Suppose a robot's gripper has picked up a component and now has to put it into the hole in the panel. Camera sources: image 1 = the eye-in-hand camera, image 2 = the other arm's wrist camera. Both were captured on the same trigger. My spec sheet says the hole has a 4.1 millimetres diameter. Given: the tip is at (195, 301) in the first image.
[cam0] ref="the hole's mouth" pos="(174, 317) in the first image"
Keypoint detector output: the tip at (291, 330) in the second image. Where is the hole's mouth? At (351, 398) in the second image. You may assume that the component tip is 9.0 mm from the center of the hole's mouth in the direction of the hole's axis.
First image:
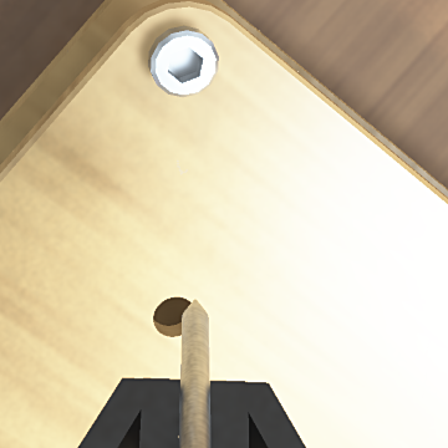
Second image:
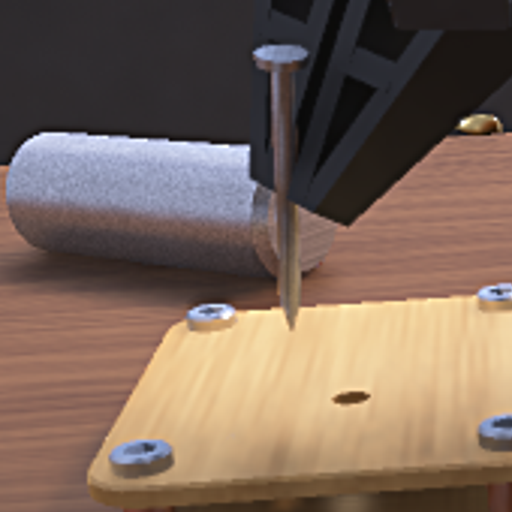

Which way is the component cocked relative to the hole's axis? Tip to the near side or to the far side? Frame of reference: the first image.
far side
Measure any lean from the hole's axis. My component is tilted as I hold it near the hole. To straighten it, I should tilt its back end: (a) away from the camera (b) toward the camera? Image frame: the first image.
a
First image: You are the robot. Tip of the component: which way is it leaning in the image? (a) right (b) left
a
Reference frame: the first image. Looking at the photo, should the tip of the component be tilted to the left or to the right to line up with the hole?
To the left.
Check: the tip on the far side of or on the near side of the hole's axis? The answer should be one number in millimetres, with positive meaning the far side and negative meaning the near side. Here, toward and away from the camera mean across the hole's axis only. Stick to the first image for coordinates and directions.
-5.9
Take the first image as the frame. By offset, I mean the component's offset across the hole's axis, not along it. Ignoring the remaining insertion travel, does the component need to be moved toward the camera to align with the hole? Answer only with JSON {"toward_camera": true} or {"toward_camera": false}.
{"toward_camera": false}
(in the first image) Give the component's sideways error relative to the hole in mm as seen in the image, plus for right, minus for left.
+2.2 mm
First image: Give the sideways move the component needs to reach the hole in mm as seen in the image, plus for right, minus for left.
-2.2 mm
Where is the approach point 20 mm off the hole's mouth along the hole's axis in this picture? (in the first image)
(220, 442)
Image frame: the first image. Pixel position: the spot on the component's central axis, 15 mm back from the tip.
(195, 391)
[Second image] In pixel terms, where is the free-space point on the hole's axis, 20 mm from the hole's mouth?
(331, 211)
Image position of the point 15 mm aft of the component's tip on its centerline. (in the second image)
(286, 191)
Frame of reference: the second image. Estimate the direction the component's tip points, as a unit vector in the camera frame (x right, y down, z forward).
[-0.05, 0.86, 0.51]
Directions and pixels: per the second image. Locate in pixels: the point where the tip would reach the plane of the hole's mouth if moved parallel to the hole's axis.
(301, 414)
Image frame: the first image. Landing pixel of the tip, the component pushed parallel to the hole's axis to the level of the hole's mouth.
(176, 253)
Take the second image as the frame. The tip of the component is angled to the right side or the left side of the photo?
It is angled to the left side.
